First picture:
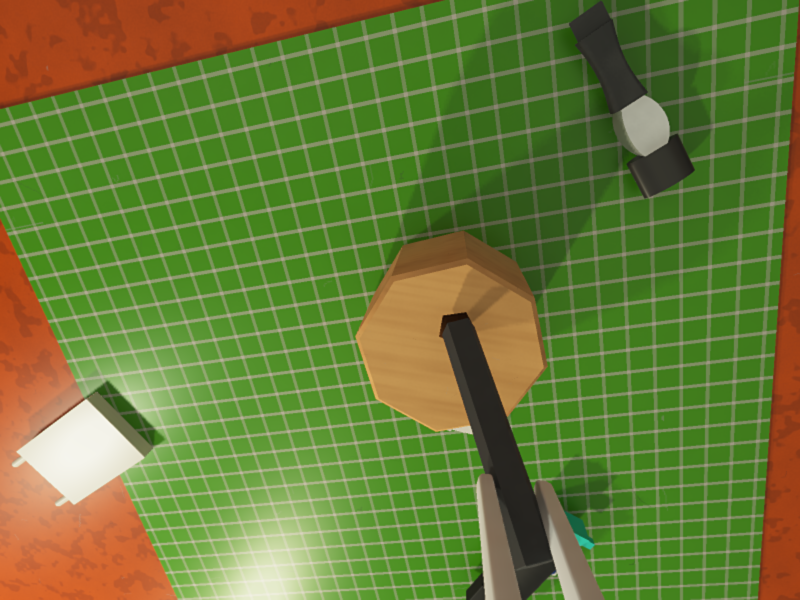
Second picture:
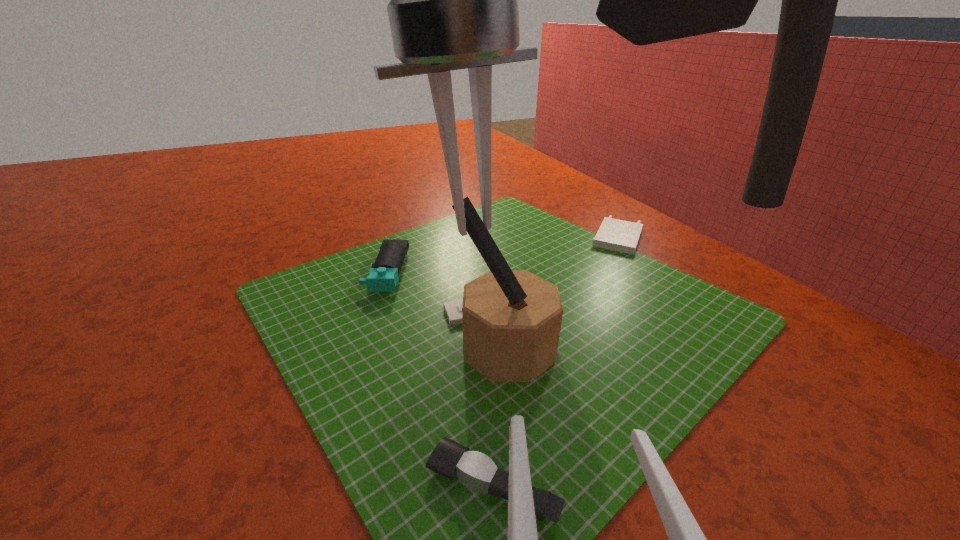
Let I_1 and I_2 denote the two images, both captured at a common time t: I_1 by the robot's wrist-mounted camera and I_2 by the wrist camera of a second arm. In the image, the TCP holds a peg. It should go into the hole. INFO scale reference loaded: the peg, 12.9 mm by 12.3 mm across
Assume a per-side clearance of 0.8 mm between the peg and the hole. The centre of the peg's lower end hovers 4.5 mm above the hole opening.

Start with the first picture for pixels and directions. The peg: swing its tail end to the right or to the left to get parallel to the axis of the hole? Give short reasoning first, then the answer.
Tip at (457, 327)
50 mm back along its center line: (501, 456)
If it were straight, that would be at (461, 397)
The difference has a component of 39.7 px to the right
At about 3.34 px/mm, that's 39.7 / 3.34 = 11.9 mm
Its tail end leans asin(11.9 / 50) = 14° that way, so its tip points to the left
Final answer: left
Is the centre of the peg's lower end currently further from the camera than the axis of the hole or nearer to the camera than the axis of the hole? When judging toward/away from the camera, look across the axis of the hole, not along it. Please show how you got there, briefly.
The first picture: tip at (457, 327), hole at (456, 328)
The second picture: tip at (519, 300), hole at (517, 303)
Let g be the gap along the axis, d the offset away from the first picture's camera, and s the offset to the right in the first picture
s ≈ 0.5 mm
In the first picture it looks -0.4 mm out along the axis: 0.4 g + 0.92 d = -0.4
In the second picture it looks 2.3 mm out along the axis: 0.8 g + 0.46 d - 0.39 s = 2.3
Solving: g = 4.5 mm, d = -2.4 mm
Final answer: nearer
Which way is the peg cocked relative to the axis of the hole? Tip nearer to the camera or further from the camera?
nearer
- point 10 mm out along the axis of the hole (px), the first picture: (457, 339)
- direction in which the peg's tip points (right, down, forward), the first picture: [-0.21, -0.80, 0.56]
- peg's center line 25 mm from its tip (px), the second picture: (501, 270)
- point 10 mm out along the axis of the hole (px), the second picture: (518, 292)
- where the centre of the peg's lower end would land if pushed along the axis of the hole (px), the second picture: (519, 305)
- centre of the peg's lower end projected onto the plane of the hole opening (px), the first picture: (457, 322)
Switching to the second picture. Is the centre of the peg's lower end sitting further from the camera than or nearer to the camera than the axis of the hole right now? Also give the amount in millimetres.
nearer, 2.1 mm
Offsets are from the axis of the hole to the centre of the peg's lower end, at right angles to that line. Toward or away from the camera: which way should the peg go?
Away from the camera
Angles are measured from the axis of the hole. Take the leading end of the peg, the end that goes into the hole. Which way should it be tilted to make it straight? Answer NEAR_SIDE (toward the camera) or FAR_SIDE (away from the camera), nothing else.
FAR_SIDE
